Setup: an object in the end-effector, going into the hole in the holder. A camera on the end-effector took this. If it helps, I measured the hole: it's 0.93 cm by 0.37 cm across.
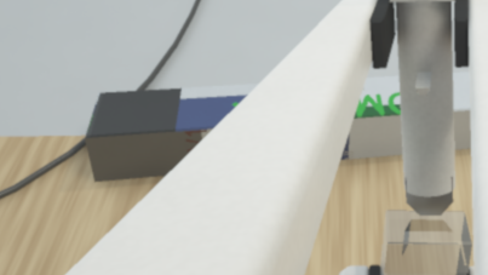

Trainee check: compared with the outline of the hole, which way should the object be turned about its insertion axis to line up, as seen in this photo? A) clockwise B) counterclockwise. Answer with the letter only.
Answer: B
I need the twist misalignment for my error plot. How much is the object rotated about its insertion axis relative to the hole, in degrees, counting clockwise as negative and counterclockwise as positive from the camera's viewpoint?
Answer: -8°
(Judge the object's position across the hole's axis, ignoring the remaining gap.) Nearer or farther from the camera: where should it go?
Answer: farther
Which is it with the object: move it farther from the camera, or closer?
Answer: Move it farther from the camera, 1.6 mm.
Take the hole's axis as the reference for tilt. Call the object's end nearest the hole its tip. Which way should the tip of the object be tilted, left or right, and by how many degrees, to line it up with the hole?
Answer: Left, 8 degrees
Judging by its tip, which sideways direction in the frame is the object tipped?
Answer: Right
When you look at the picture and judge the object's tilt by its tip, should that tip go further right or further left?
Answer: The tip should go further left.
